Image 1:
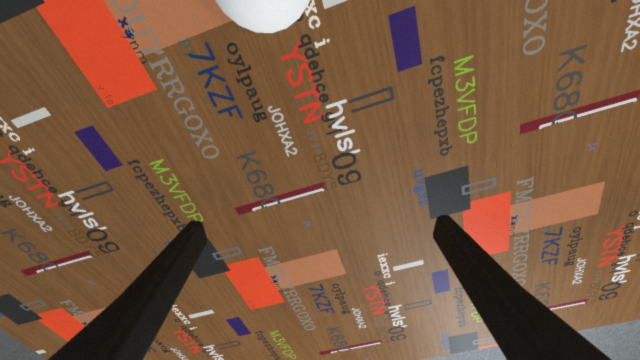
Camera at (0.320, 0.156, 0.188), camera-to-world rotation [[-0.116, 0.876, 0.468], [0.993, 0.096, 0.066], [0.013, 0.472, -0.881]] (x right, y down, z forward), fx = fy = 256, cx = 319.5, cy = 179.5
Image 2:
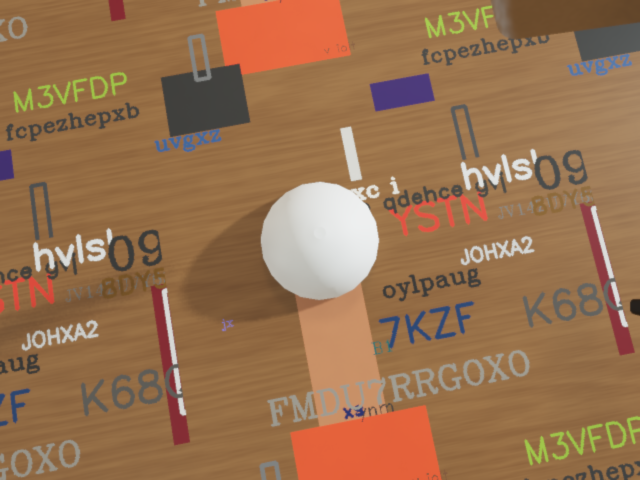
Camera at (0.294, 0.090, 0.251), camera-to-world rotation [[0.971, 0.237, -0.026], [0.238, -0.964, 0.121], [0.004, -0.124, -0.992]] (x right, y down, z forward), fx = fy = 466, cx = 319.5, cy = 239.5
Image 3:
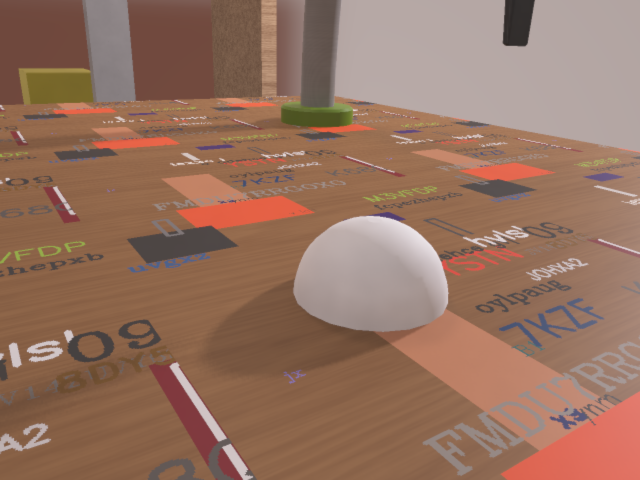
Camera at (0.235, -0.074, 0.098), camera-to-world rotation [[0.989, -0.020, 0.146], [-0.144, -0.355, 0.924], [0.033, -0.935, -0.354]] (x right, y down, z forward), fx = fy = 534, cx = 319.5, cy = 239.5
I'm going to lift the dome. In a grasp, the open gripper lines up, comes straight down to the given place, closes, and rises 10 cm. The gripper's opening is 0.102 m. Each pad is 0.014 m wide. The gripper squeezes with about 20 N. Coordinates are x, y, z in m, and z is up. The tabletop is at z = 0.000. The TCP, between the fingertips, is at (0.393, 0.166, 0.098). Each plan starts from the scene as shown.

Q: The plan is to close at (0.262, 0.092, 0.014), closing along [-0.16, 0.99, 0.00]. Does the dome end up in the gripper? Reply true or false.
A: false

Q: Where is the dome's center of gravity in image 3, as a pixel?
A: (371, 266)

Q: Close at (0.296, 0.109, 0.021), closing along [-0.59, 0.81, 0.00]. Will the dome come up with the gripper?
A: No
